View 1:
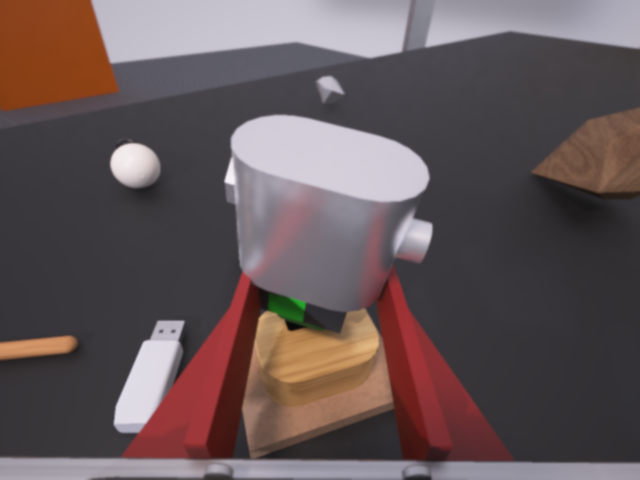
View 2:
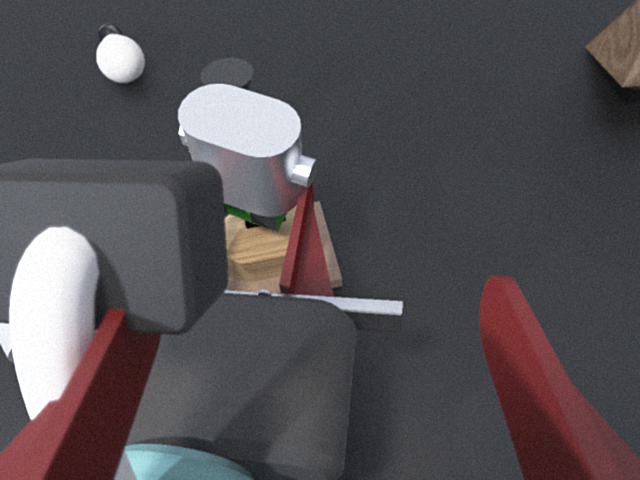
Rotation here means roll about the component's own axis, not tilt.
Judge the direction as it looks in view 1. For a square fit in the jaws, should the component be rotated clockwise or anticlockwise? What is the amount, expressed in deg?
anticlockwise, 15°
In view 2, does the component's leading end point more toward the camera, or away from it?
away
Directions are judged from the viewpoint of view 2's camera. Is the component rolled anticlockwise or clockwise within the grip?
clockwise
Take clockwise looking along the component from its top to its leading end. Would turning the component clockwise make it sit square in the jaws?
no
